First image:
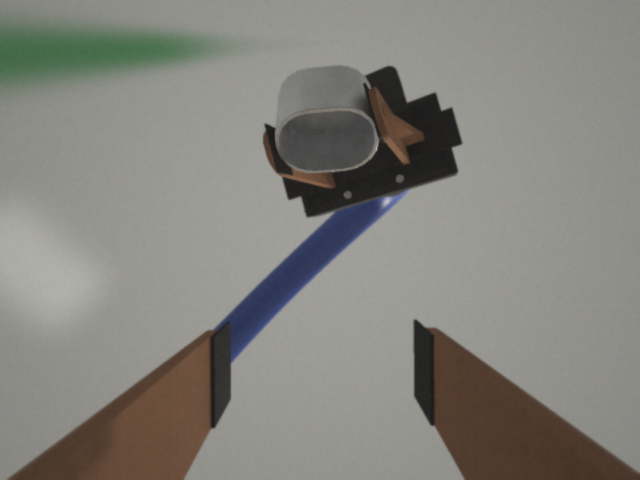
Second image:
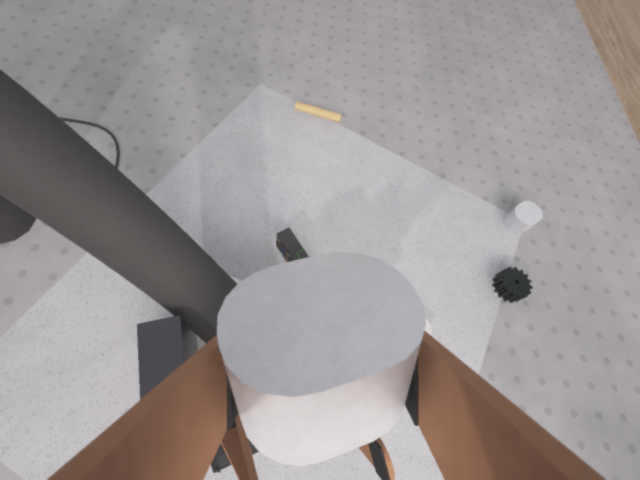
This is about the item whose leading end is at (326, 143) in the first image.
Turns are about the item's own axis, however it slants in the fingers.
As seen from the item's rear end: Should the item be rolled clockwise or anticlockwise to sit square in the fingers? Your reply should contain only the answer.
Clockwise
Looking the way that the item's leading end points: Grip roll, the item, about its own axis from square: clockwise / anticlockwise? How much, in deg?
19° anticlockwise
